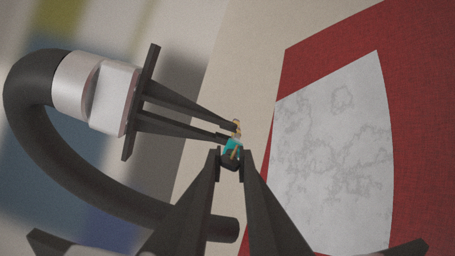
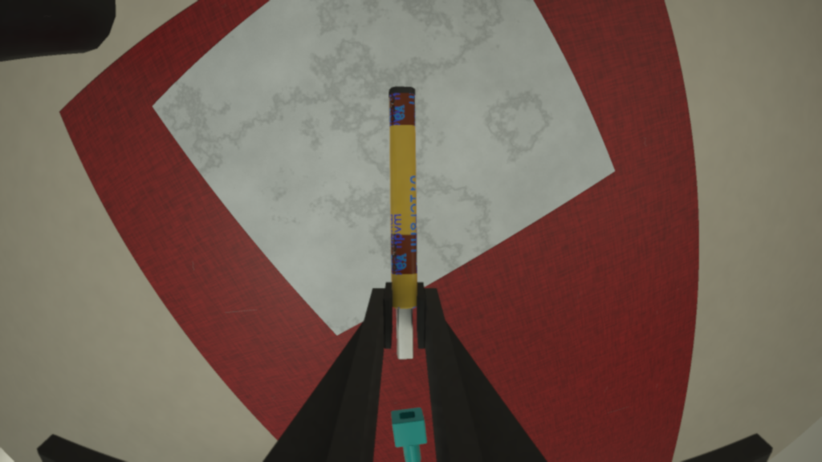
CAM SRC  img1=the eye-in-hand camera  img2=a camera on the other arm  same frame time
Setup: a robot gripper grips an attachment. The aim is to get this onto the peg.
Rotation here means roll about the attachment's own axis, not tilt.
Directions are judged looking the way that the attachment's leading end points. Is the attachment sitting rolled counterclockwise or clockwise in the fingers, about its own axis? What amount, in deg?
clockwise, 23 degrees
